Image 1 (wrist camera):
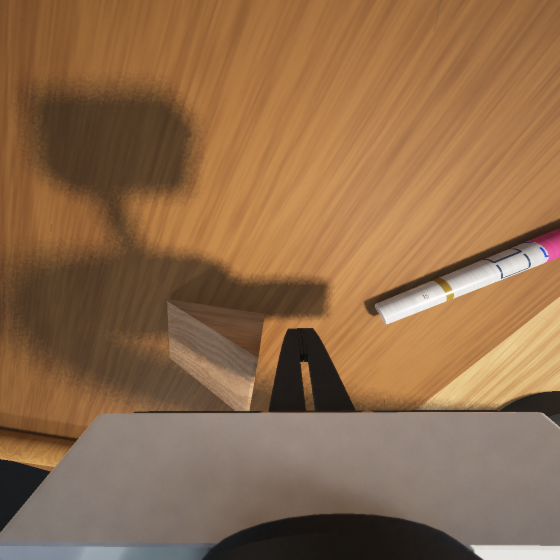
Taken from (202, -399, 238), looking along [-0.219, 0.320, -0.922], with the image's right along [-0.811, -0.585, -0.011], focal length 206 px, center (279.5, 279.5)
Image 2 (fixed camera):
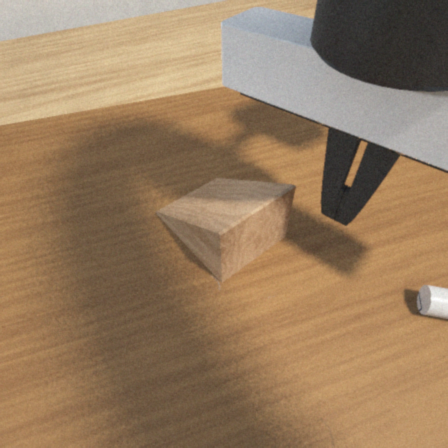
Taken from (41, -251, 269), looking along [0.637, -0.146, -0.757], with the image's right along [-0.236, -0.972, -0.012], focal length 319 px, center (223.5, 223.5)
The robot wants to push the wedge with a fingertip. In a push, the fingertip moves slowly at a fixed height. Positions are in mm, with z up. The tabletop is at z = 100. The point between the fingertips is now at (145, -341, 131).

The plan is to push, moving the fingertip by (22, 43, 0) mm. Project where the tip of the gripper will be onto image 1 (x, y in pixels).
(234, 358)

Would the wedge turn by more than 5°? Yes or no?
Yes
